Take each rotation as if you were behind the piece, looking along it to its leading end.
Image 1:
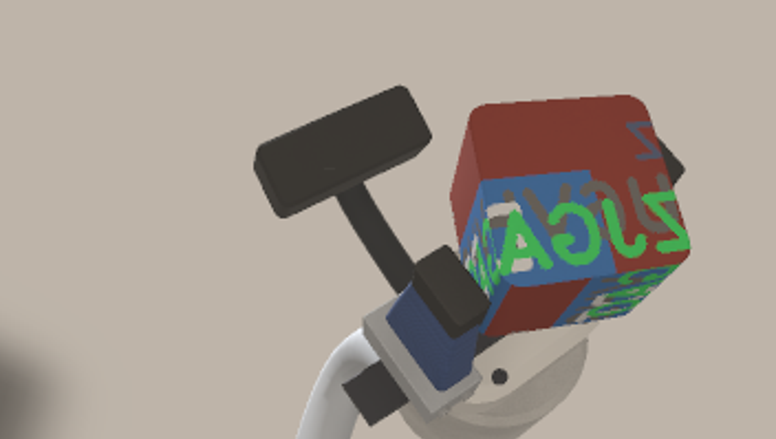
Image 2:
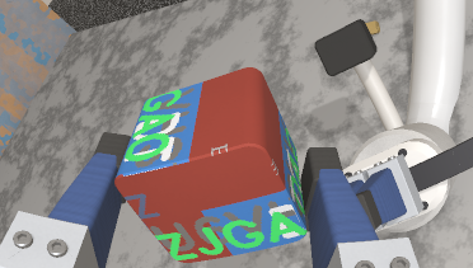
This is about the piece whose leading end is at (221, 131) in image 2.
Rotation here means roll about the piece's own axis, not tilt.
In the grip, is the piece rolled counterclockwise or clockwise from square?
counterclockwise

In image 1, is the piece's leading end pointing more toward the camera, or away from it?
toward
